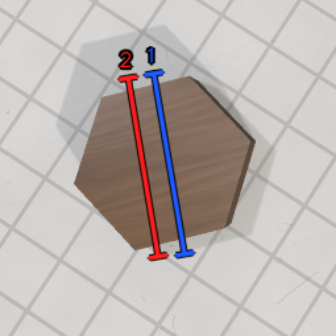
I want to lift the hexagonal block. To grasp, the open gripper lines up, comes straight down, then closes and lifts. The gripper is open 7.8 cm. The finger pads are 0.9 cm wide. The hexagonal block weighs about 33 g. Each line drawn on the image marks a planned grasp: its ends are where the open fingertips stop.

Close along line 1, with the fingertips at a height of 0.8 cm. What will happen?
It's held firmly, and lifts cleanly.
